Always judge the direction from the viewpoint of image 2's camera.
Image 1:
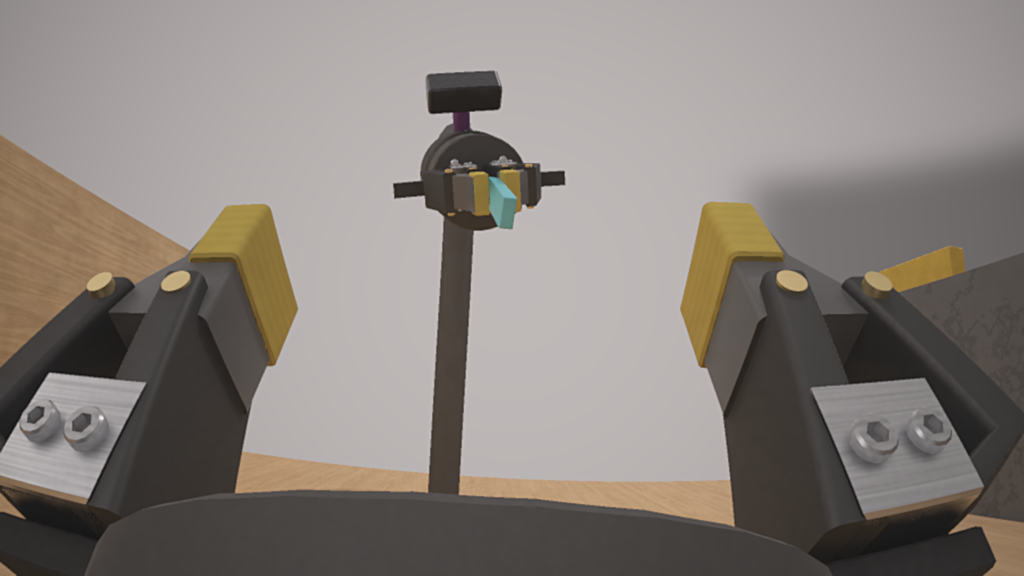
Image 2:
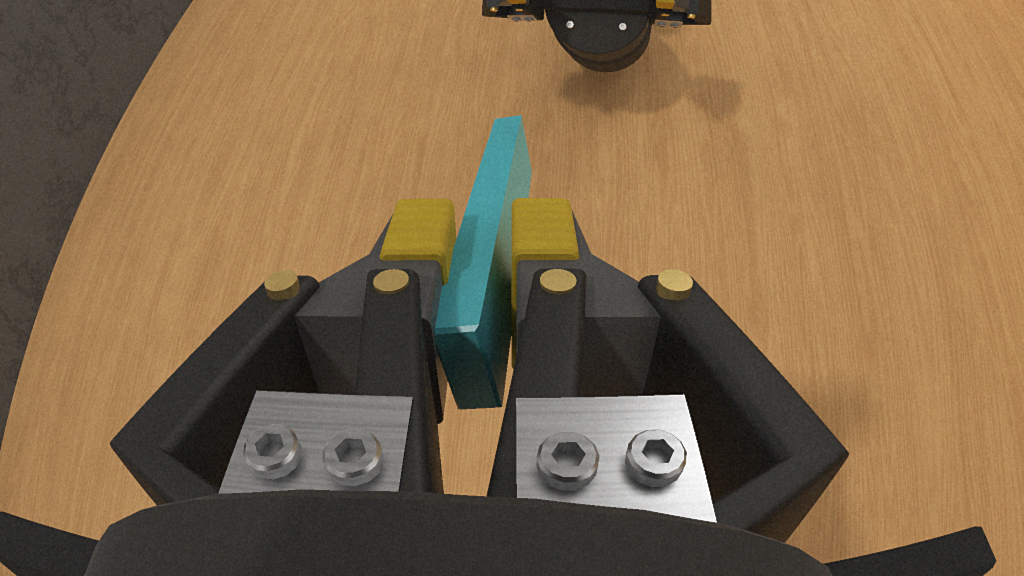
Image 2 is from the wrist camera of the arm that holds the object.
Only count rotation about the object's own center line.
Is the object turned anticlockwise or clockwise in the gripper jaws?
anticlockwise
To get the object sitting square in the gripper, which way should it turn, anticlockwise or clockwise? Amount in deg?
clockwise, 10°
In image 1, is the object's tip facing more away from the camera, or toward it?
toward
